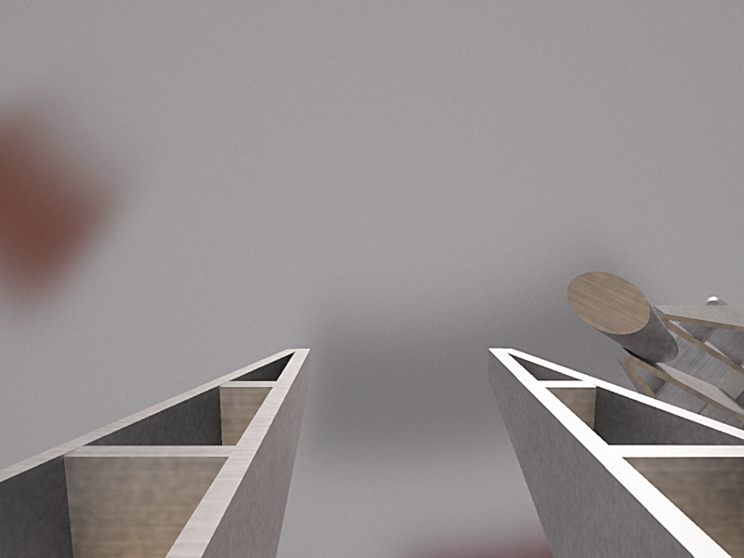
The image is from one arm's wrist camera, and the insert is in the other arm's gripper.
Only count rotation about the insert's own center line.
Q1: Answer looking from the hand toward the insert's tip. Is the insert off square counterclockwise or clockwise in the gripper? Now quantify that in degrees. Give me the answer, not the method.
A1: 12 degrees clockwise
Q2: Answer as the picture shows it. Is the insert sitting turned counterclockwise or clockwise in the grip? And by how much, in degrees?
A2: 12 degrees counterclockwise
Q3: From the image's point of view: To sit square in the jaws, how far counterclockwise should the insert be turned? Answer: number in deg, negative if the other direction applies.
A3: -12
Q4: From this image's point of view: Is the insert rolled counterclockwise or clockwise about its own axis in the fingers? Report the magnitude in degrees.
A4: 12 degrees counterclockwise
